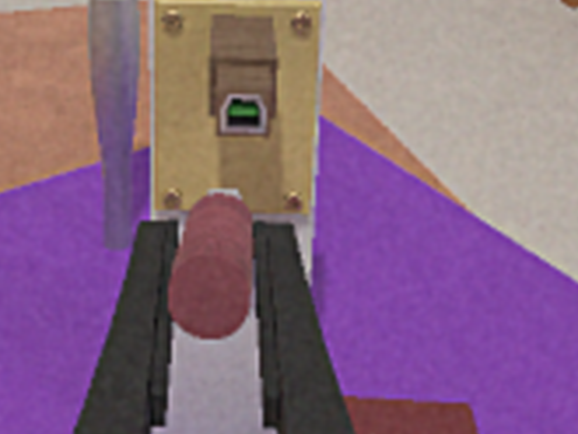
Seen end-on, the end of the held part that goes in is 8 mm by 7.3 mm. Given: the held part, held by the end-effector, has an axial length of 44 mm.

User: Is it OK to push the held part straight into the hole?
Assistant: Not yet. Tilt the held part's rear end 2 degrees right and 17 degrees farther from the camera, pivoting on its tip. Shift the held part 4.6 mm right and 1.8 mm closer to the camera. Then push it straight in.
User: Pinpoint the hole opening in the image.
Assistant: (243, 113)
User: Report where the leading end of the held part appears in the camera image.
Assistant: (223, 206)
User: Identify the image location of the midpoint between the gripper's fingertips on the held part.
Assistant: (215, 233)
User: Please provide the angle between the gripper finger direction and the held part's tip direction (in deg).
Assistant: 17 degrees
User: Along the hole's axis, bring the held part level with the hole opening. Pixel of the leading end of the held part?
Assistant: (224, 120)
